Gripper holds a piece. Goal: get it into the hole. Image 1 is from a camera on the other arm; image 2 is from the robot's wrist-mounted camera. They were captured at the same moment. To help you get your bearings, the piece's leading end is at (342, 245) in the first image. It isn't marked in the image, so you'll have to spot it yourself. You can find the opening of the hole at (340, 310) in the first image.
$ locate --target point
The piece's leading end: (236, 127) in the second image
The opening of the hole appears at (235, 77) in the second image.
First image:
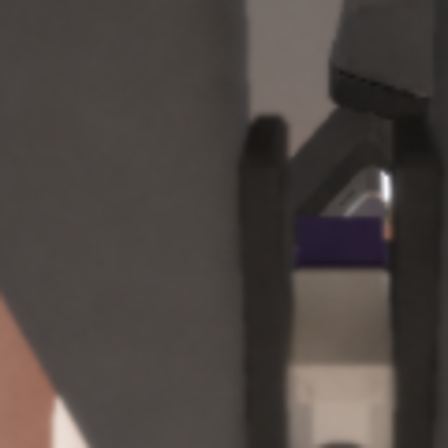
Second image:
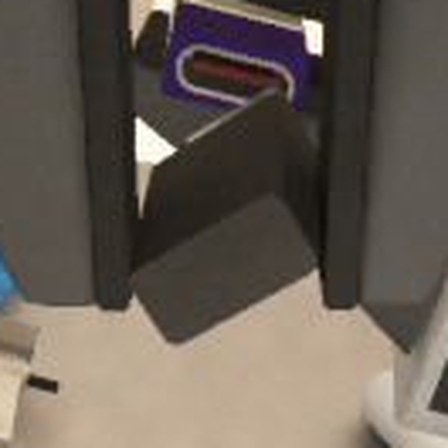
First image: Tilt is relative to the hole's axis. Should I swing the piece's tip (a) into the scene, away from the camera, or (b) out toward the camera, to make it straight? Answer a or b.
a

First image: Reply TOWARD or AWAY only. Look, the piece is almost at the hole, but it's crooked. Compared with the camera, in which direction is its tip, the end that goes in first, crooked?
TOWARD

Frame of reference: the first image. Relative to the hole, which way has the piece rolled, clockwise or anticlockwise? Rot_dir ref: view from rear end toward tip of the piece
Anticlockwise

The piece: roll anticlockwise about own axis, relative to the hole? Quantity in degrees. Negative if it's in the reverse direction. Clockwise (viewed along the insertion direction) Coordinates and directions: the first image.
45

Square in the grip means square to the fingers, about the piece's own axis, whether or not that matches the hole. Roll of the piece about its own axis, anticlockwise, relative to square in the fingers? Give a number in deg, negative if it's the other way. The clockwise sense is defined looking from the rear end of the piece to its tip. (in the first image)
31
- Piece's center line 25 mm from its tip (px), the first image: (341, 154)
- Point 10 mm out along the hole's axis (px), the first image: (340, 256)
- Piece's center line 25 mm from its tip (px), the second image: (222, 269)
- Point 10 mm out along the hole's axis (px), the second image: (235, 119)
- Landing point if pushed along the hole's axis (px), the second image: (236, 76)
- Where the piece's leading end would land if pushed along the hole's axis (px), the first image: (342, 309)

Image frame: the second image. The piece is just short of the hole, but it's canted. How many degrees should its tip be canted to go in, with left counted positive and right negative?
+2°

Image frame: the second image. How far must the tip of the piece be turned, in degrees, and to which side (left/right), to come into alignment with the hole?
2 degrees, left
